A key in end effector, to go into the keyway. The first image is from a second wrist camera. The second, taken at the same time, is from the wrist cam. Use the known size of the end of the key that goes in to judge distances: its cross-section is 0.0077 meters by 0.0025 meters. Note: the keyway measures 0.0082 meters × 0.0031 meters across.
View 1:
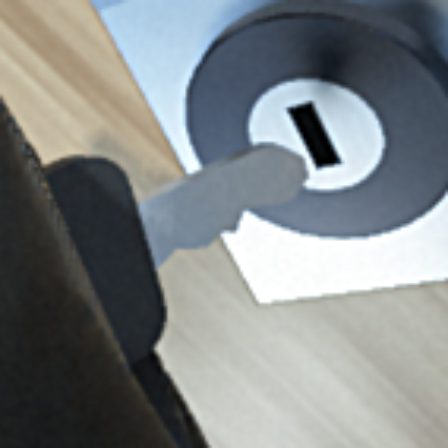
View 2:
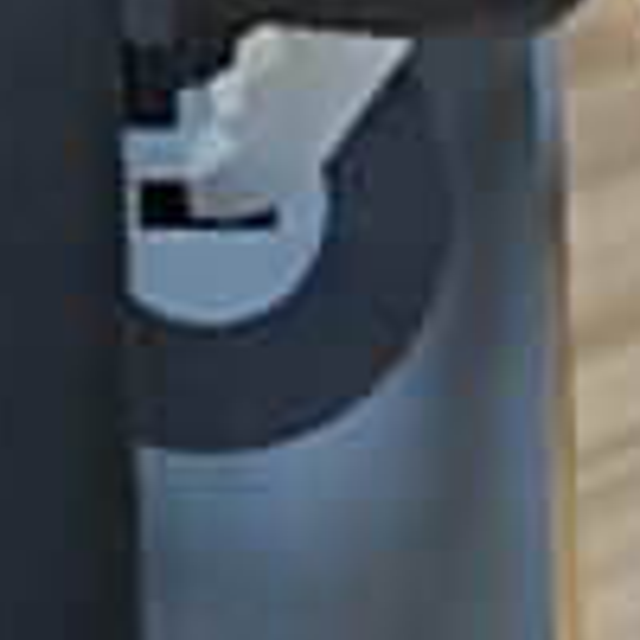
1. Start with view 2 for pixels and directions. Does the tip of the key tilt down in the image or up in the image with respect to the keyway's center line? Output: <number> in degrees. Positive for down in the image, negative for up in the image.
27

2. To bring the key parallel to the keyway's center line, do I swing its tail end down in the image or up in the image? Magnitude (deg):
27° down

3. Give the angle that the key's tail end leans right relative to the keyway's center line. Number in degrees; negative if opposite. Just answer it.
16
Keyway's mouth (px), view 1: [314, 135]
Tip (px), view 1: [299, 166]
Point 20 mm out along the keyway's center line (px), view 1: [255, 255]
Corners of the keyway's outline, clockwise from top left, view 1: [285, 107], [312, 100], [344, 164], [316, 169]
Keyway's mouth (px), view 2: [207, 204]
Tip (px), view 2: [210, 198]
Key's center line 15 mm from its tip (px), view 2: [305, 58]
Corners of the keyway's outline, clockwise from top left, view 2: [136, 178], [278, 177], [279, 230], [137, 231]
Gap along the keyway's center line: 5.3 mm
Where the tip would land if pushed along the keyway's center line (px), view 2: [205, 201]
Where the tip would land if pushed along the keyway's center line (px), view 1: [313, 137]
